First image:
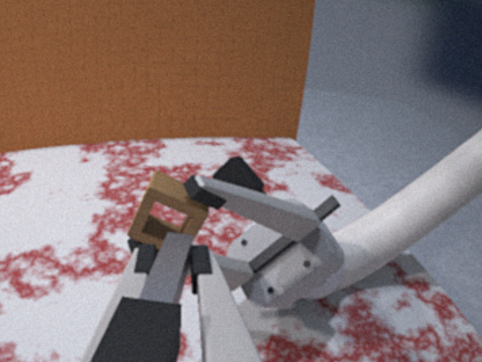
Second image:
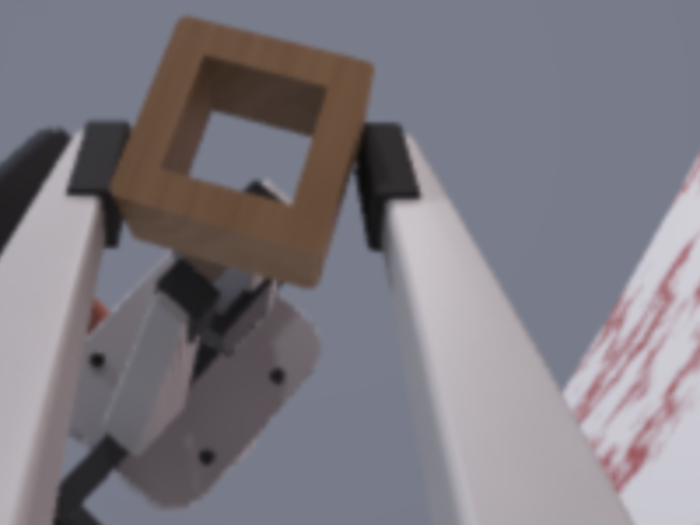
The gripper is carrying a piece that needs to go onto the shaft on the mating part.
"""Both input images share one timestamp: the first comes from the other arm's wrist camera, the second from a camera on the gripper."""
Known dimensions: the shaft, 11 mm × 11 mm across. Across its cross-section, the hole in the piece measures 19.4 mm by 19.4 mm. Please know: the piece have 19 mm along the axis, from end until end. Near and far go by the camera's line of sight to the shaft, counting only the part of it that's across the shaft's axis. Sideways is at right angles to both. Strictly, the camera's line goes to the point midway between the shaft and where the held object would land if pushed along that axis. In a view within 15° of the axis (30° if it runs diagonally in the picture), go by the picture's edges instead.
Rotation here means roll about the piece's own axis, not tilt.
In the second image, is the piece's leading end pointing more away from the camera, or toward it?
Away

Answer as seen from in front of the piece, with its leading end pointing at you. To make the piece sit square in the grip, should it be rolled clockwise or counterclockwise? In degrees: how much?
17 deg clockwise

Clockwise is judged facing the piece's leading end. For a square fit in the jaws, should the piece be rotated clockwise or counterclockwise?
Clockwise

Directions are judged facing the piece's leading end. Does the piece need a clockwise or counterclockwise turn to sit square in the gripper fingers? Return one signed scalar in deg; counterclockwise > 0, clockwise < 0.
-17

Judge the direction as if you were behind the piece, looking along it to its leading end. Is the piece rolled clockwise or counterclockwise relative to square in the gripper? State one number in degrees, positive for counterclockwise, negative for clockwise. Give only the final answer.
-17
